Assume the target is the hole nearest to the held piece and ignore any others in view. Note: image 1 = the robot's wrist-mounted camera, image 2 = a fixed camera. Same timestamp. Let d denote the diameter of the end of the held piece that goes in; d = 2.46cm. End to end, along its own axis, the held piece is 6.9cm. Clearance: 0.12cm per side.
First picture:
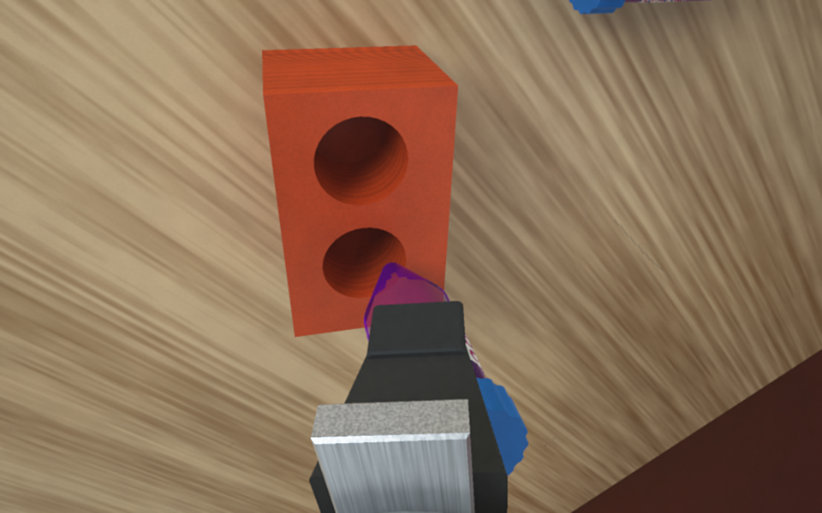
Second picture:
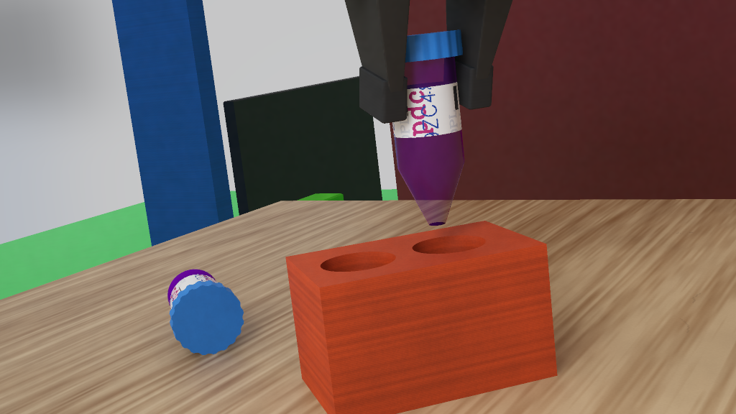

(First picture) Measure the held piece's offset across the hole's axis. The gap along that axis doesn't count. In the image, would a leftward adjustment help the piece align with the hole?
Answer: Yes

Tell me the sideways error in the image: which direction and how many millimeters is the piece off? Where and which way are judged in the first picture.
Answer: Right, 7.4 mm

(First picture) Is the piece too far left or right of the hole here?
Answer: right
